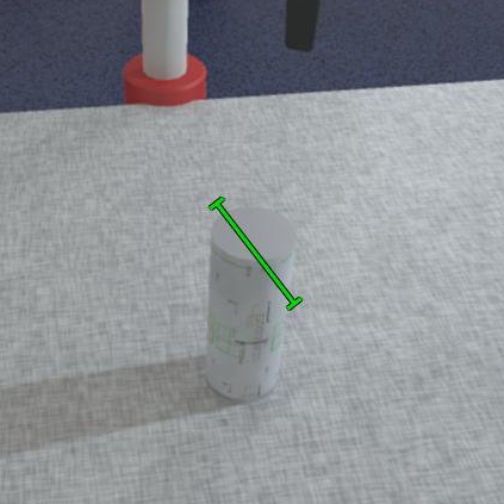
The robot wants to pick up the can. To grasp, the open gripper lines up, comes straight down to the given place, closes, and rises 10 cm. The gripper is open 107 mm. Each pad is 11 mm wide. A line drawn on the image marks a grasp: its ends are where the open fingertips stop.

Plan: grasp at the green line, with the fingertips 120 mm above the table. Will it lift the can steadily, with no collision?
Yes
